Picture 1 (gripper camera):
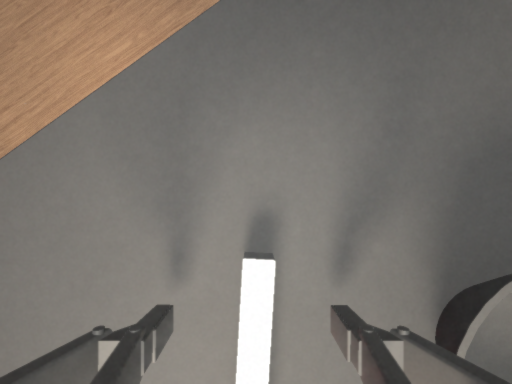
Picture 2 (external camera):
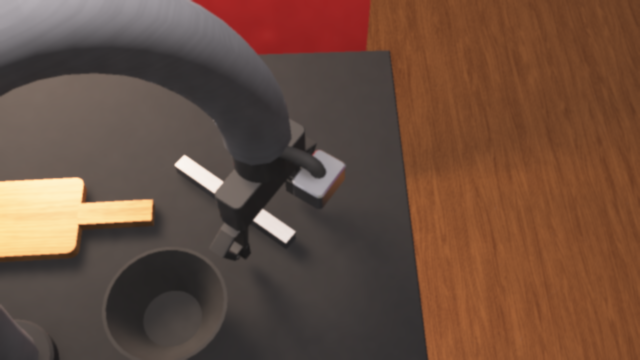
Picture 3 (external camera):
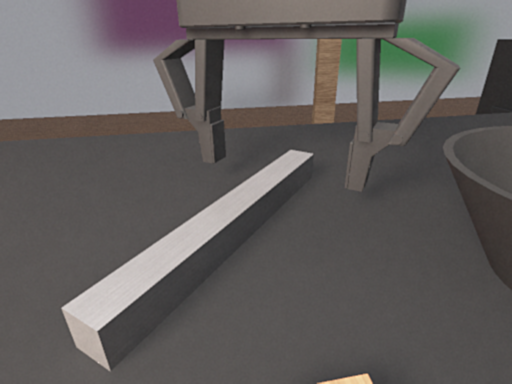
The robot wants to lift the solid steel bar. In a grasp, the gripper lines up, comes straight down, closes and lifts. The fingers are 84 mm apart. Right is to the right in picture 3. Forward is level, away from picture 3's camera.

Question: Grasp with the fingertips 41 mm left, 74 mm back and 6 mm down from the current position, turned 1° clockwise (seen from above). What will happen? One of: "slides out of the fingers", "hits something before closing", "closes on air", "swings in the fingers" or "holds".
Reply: holds
